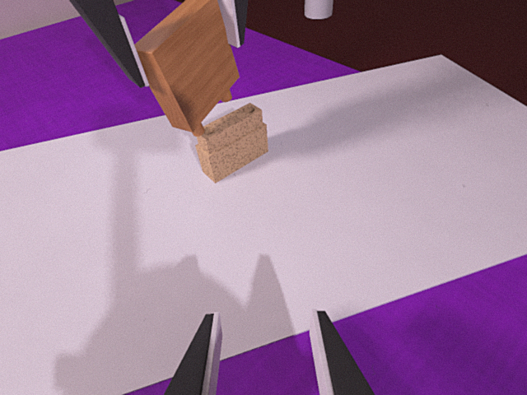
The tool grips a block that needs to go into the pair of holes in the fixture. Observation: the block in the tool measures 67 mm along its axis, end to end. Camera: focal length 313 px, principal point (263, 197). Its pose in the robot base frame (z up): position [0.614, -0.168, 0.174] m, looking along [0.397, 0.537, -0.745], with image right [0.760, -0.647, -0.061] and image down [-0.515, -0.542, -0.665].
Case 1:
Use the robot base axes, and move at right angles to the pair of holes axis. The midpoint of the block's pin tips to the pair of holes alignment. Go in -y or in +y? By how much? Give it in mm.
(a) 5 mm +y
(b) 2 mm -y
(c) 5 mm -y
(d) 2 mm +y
c
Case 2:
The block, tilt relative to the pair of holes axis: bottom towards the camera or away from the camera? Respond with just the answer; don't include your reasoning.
away
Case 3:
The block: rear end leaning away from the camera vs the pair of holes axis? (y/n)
no
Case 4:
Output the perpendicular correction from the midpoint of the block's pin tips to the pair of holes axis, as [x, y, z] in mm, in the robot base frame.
[9.3, -5.4, 0.0]
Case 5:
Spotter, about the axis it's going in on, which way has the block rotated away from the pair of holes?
Counterclockwise
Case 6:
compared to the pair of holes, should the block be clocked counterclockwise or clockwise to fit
clockwise
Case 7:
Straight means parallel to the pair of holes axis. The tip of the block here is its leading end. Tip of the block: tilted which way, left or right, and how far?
9° to the right
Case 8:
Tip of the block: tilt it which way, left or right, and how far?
9° to the left
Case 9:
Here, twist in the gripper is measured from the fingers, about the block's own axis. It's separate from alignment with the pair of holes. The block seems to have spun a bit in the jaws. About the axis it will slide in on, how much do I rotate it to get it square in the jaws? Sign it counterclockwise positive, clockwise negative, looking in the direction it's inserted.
-20°
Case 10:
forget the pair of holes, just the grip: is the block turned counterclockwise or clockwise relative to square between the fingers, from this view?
counterclockwise
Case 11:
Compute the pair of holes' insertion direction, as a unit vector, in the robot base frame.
[0.00, 0.00, -1.00]
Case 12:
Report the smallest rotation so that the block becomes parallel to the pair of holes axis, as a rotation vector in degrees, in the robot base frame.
[0, 10, 0]
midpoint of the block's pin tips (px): (213, 115)
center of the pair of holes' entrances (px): (229, 119)
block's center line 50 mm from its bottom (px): (186, 50)
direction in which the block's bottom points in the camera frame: [0.19, 0.57, 0.80]
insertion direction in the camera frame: [0.06, 0.66, 0.74]
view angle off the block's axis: 54°
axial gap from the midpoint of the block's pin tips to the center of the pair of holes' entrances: 6 mm
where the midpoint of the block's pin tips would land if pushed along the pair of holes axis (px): (214, 122)
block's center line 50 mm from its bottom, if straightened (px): (198, 44)
